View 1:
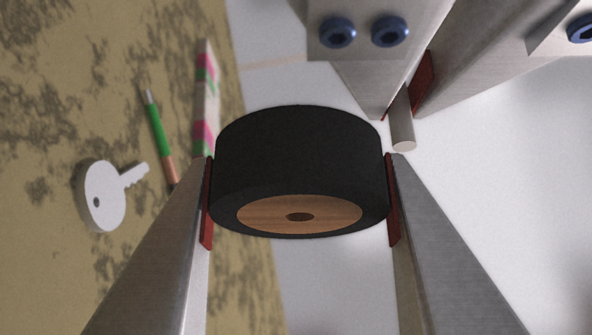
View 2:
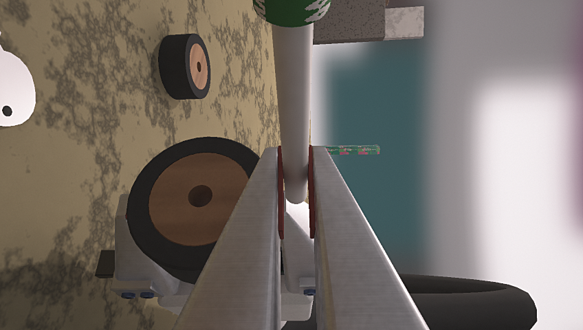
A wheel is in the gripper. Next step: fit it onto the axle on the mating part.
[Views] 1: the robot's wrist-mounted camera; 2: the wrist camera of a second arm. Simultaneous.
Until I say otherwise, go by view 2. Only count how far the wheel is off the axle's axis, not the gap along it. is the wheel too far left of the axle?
yes
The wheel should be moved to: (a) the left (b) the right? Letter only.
b
